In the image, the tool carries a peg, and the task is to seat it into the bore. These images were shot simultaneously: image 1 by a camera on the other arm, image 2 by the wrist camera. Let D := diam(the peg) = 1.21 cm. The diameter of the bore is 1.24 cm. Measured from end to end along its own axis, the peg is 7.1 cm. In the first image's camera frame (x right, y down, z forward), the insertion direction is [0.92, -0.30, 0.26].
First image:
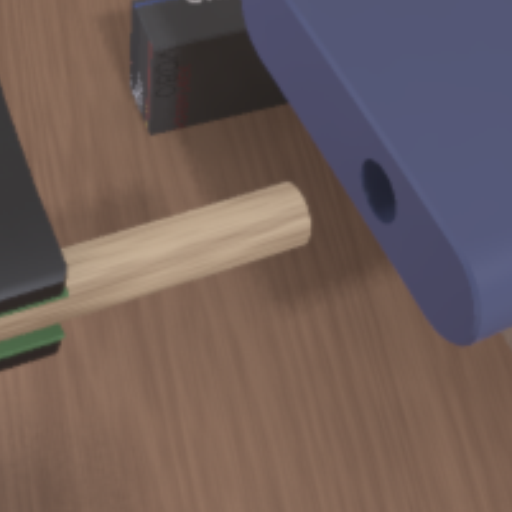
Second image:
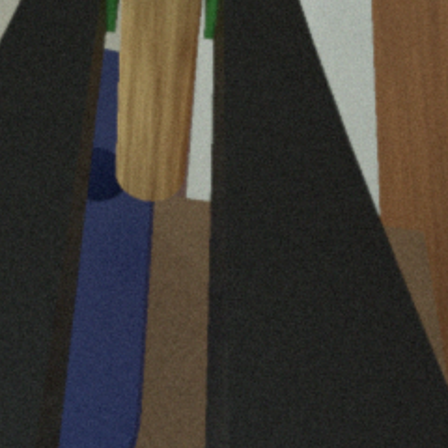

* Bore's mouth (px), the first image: (378, 191)
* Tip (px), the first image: (294, 213)
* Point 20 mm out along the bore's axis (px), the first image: (281, 226)
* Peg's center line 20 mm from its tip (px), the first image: (198, 243)
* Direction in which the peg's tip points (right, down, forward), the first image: [0.91, -0.26, 0.33]
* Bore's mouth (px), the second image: (96, 173)
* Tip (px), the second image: (150, 172)
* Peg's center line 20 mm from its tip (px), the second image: (155, 99)
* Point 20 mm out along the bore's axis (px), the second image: (106, 107)
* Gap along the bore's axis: 12.5 mm
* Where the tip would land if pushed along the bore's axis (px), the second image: (141, 211)
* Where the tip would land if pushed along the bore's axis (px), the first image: (351, 192)

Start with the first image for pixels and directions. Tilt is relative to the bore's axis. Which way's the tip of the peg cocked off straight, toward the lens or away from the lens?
Away

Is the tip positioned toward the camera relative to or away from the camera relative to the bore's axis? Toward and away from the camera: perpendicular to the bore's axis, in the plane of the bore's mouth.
Away

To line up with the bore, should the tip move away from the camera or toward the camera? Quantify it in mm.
11.6 mm toward

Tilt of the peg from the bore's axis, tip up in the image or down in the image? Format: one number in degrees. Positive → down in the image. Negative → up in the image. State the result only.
2

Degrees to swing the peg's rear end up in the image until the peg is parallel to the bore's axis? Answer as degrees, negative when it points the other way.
-2

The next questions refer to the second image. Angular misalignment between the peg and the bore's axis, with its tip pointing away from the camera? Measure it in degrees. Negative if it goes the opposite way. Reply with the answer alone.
0
